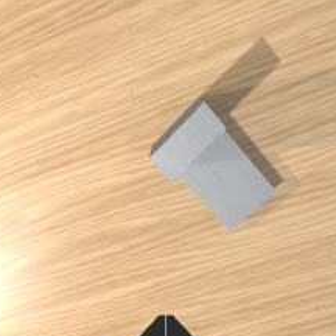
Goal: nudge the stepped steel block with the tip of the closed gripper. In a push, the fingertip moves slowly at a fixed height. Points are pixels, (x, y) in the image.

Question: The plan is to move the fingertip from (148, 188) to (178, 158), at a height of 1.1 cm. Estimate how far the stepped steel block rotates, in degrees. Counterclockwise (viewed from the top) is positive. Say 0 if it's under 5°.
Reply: -17
